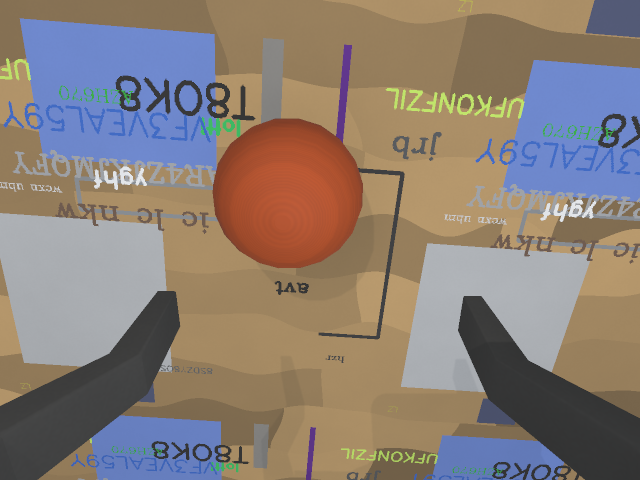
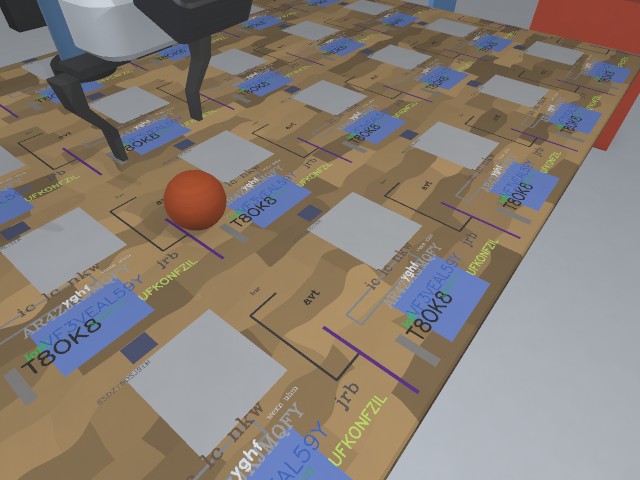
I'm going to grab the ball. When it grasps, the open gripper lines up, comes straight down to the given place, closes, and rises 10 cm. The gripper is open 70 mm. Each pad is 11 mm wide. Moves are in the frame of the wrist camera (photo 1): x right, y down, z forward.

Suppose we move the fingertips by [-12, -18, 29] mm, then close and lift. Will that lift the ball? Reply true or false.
false

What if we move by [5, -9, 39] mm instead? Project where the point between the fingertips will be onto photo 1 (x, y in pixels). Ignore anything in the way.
[333, 265]

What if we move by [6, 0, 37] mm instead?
[338, 294]
